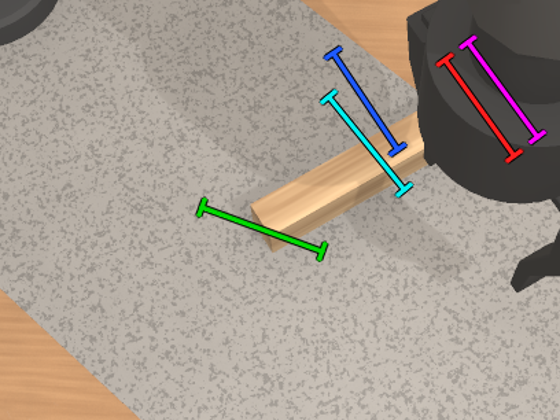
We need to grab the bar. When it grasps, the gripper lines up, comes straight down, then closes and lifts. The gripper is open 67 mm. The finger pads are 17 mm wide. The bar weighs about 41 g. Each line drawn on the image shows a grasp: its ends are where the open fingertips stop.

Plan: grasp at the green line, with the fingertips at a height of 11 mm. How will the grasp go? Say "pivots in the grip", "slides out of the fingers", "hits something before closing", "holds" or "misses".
slides out of the fingers
